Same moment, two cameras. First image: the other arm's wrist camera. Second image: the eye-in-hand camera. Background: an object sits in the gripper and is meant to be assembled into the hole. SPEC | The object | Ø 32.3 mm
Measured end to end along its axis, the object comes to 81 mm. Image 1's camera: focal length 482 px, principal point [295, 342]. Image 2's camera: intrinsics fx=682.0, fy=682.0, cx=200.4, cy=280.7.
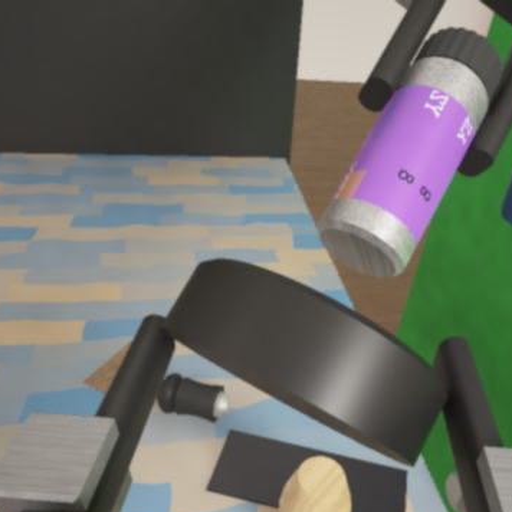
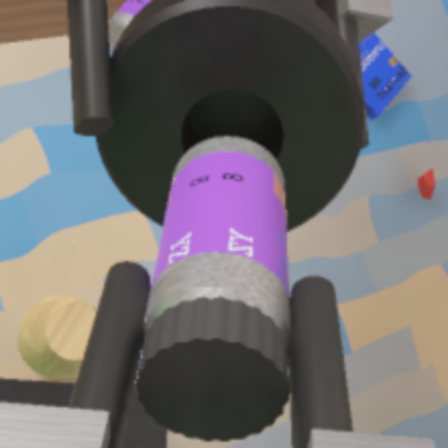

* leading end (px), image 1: [356, 254]
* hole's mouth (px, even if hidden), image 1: [316, 328]
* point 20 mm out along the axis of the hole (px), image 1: [344, 276]
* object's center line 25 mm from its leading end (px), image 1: [390, 193]
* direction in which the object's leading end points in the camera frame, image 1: [-0.48, 0.87, -0.16]
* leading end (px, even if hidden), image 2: [228, 183]
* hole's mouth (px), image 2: [232, 138]
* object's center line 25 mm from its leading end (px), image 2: [224, 232]
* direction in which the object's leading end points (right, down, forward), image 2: [0.07, -0.63, 0.78]
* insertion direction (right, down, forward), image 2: [0.07, -0.63, 0.78]
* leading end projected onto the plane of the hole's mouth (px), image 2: [232, 138]
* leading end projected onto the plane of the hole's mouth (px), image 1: [316, 328]
